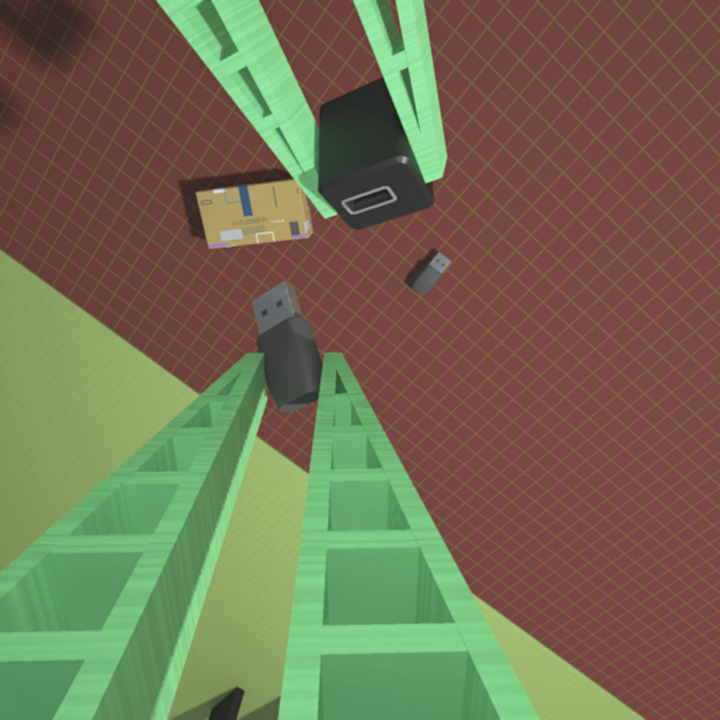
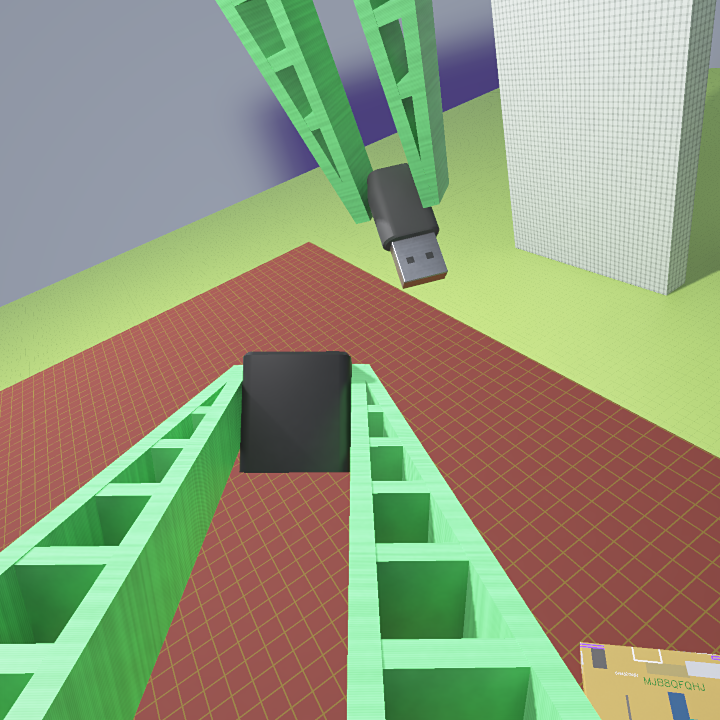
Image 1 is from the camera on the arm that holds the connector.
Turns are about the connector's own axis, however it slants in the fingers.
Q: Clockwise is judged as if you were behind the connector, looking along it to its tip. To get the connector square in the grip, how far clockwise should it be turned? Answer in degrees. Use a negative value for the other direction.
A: 31.9
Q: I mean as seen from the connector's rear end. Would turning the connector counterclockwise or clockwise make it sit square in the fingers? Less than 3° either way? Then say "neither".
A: clockwise
